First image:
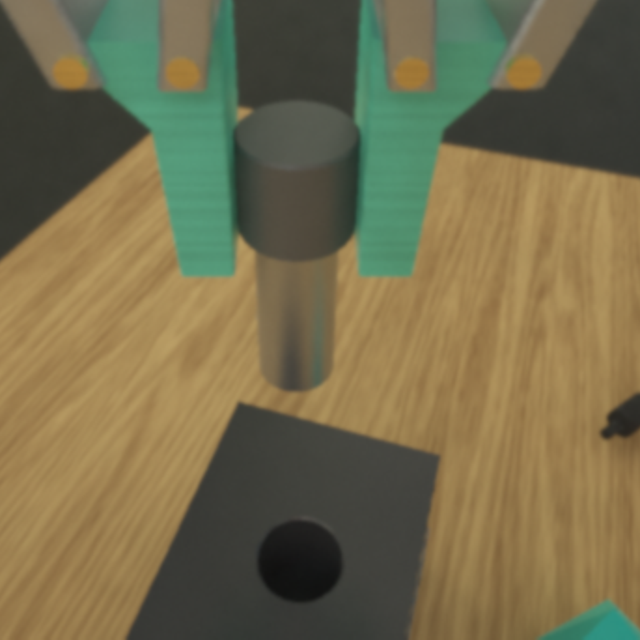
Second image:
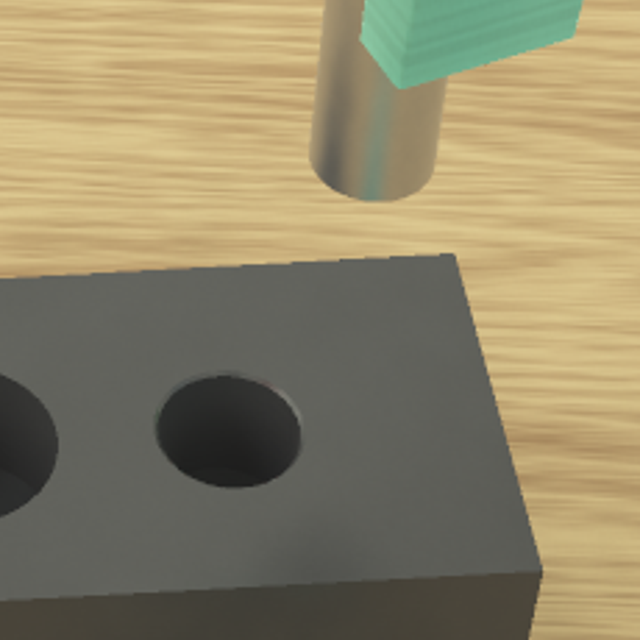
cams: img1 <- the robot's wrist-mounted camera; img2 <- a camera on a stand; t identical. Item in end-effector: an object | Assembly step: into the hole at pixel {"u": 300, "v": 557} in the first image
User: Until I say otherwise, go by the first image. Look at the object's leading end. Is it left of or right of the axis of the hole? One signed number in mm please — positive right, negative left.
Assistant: -1
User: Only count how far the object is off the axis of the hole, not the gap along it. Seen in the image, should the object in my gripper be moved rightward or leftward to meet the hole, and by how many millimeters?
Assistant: Rightward, 1 mm
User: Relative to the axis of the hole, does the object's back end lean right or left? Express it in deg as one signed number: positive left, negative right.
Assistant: 0
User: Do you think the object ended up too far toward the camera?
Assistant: No
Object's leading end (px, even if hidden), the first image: (296, 369)
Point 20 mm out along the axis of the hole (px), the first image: (300, 505)
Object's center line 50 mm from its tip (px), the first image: (296, 164)
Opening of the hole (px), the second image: (229, 428)
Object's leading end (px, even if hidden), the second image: (370, 168)
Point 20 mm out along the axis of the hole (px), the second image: (238, 327)
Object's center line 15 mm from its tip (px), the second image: (381, 80)
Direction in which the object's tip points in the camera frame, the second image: [0.05, 0.75, 0.67]
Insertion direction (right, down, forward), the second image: [0.05, 0.75, 0.67]
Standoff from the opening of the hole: 41 mm
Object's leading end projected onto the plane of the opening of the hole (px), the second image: (342, 385)
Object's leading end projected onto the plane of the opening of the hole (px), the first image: (296, 488)
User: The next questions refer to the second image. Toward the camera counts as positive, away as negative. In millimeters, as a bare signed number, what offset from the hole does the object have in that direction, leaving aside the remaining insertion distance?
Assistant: -10
